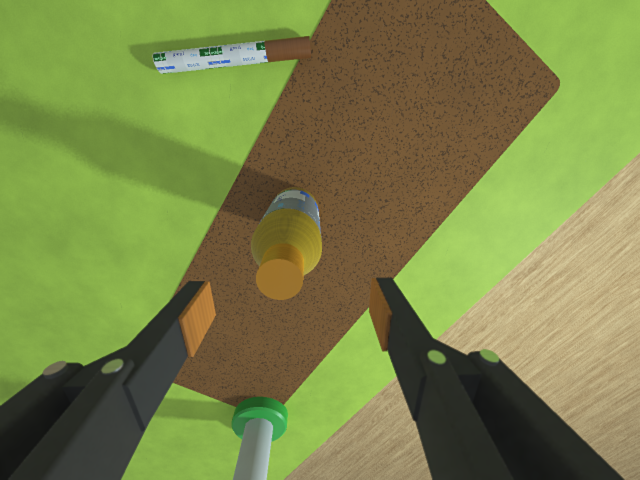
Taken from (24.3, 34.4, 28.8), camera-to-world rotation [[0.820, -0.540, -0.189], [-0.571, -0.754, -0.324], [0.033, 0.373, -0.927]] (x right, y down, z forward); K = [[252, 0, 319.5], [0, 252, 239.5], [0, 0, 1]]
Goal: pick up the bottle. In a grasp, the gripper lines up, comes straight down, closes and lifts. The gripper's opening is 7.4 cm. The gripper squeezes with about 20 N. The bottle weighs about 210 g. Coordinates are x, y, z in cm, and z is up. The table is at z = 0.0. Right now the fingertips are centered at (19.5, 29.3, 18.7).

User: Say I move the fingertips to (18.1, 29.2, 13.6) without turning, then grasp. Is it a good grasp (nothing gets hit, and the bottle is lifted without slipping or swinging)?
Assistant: Yes

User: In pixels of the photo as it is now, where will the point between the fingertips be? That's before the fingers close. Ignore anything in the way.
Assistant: (281, 263)
